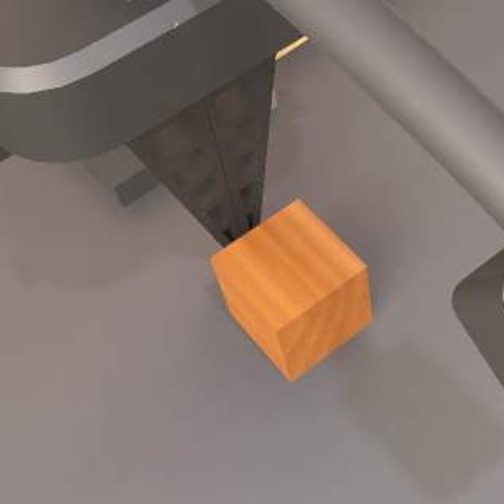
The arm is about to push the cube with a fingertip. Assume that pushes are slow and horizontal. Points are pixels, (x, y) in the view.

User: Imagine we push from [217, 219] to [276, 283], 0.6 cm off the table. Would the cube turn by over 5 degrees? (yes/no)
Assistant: no
